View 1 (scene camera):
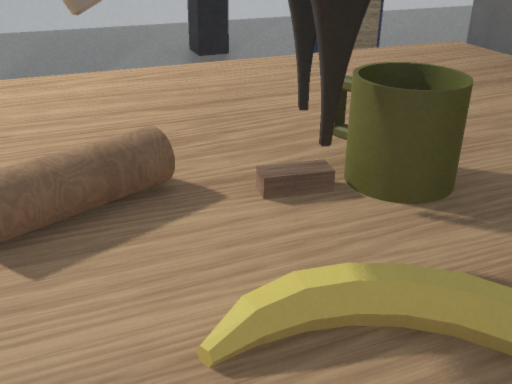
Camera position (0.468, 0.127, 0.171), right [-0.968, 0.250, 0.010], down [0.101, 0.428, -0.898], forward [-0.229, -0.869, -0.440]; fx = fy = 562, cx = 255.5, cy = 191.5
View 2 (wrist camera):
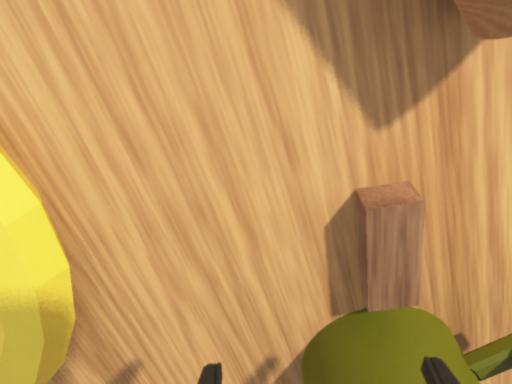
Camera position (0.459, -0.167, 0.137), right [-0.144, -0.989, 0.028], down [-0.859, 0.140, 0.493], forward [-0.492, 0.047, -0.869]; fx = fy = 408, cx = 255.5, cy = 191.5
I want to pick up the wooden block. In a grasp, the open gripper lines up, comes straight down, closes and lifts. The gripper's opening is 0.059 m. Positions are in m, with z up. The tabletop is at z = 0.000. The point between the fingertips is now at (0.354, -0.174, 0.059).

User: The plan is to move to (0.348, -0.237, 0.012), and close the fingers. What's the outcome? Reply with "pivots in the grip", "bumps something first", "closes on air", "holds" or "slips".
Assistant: bumps something first

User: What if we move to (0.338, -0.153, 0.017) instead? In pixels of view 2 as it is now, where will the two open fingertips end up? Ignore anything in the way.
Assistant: (184, 310) and (329, 306)

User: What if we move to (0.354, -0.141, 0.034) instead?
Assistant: (132, 317) and (300, 313)
